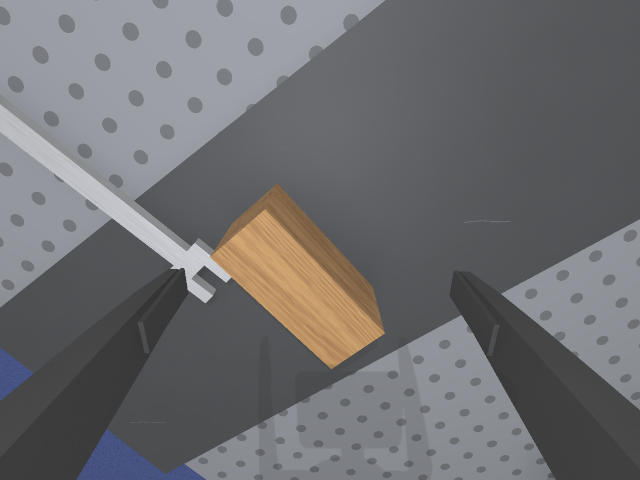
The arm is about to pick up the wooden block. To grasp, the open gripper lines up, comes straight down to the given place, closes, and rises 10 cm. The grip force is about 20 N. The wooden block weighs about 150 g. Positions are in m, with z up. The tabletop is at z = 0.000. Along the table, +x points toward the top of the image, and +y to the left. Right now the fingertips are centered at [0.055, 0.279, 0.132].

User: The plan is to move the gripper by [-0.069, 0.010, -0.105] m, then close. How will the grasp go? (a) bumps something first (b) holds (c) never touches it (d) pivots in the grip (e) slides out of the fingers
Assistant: a

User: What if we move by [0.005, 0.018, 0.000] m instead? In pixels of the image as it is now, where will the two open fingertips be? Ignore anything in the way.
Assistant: [129, 267] and [398, 269]

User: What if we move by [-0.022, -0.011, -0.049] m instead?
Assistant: [251, 270] and [434, 272]
